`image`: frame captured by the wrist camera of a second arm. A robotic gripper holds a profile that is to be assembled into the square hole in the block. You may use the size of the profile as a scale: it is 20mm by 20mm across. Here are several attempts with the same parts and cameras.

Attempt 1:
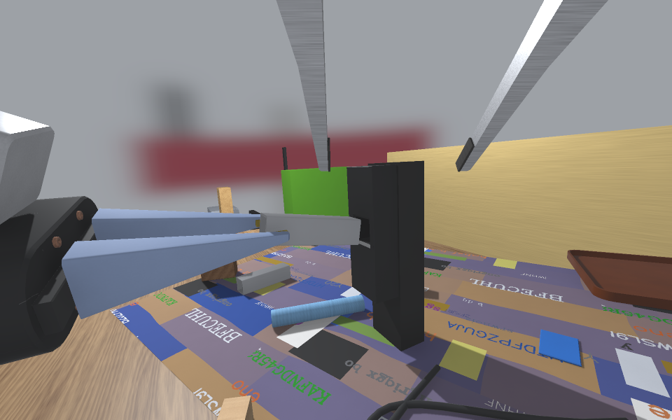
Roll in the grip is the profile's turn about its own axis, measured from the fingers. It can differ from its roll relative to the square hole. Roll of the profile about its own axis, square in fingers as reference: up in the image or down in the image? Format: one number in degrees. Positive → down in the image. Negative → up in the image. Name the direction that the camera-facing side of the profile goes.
-13
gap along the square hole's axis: 8.5 mm

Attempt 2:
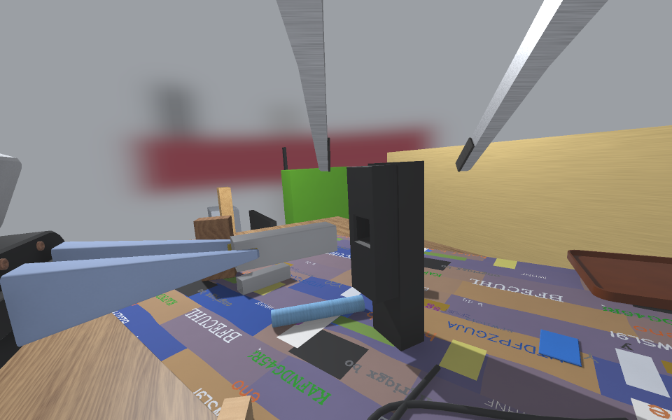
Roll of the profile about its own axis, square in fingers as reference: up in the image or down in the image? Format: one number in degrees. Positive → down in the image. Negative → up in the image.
0
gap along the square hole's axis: 27.7 mm

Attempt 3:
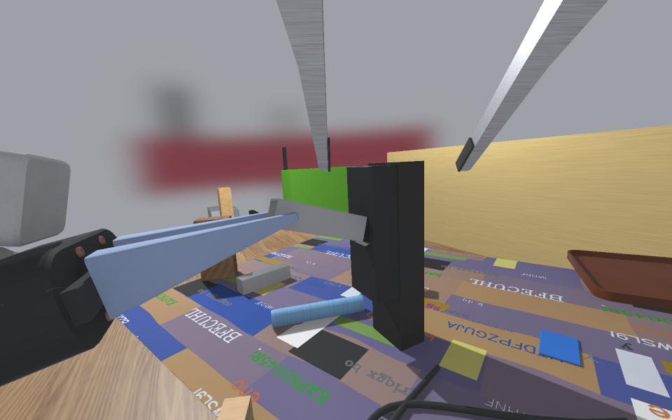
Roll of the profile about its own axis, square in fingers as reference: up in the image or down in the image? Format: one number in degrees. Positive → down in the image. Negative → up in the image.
-2
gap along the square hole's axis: 3.3 mm

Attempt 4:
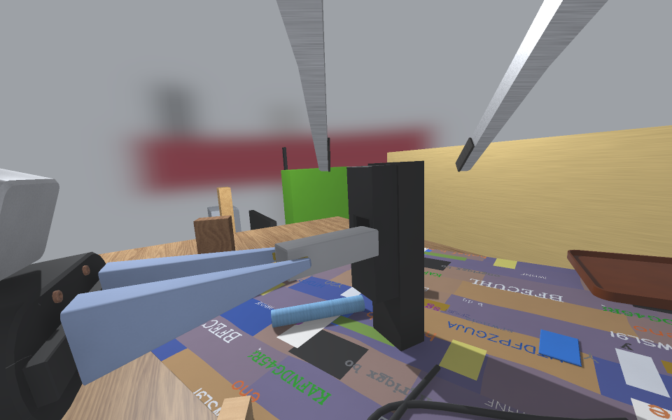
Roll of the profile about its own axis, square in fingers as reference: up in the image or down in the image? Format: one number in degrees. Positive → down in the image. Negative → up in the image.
0
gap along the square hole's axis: 3.3 mm

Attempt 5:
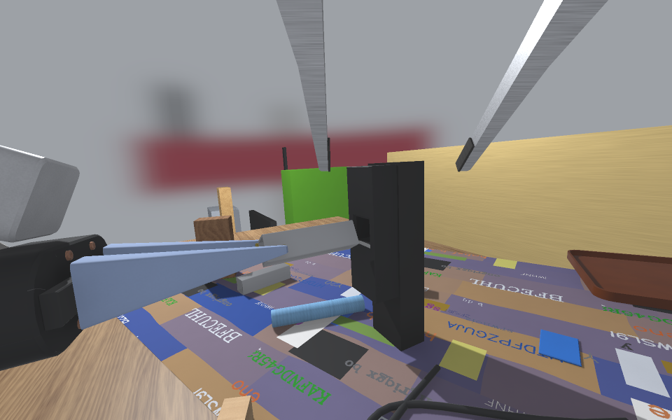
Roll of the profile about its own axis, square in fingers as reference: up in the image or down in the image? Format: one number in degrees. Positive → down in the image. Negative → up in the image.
-22
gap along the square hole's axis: 8.0 mm

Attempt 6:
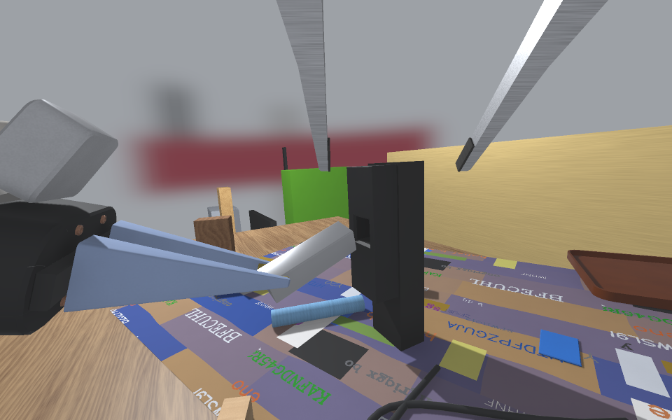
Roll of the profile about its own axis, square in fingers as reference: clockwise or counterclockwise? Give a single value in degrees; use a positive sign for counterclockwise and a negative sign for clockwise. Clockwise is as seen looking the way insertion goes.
-20
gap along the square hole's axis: 13.5 mm

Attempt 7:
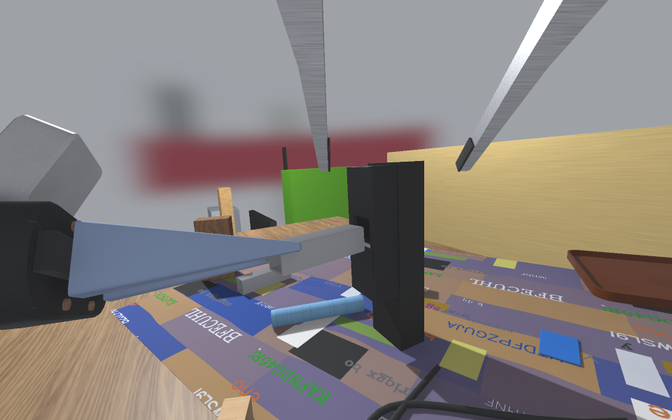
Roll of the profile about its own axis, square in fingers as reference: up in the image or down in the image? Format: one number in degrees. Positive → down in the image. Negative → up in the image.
+24
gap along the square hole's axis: 5.2 mm

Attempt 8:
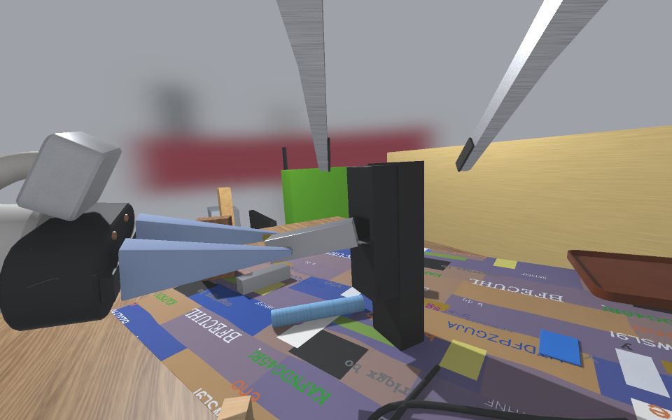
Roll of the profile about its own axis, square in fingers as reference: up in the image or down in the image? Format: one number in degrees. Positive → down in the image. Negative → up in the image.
-16
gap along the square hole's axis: 7.1 mm
